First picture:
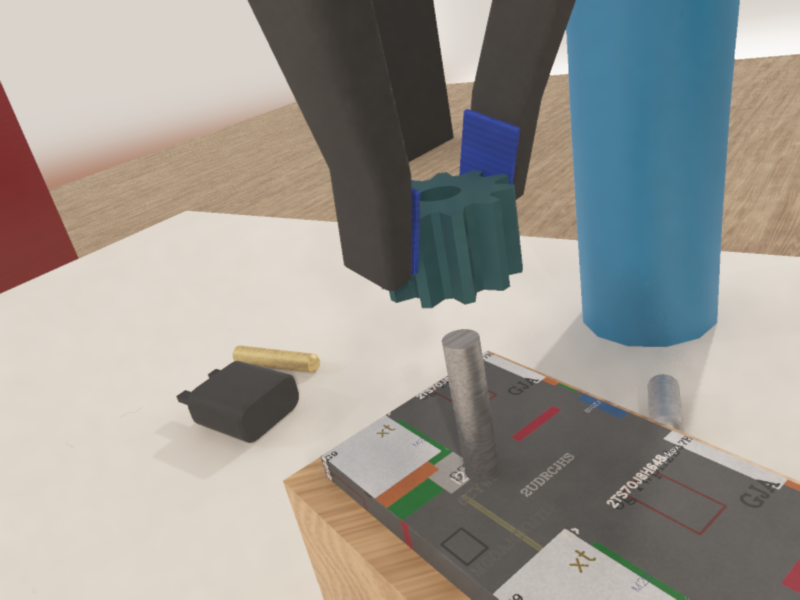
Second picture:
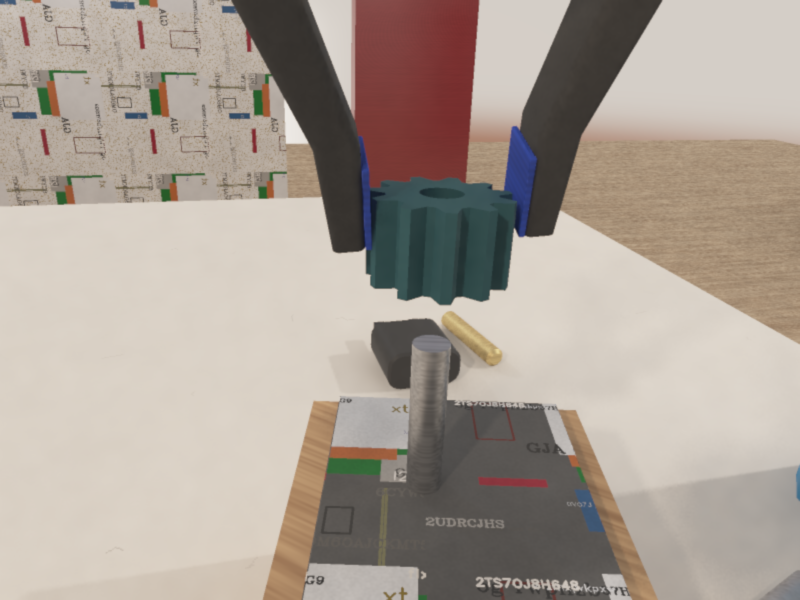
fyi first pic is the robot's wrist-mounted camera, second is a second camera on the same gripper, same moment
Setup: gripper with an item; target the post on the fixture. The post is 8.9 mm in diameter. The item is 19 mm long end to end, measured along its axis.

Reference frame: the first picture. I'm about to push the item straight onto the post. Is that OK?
Yes. It's lined up and straight, so slide it straight on.
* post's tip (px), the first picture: (460, 338)
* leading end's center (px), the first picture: (451, 274)
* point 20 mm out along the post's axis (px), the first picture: (447, 260)
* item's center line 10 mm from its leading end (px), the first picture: (444, 232)
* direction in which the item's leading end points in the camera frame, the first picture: [0.18, 0.88, 0.43]
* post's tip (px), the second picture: (431, 343)
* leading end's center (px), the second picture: (436, 276)
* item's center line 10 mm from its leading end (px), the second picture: (439, 233)
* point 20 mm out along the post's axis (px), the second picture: (436, 261)
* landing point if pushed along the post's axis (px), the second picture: (432, 344)
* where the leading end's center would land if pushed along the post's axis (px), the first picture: (461, 338)
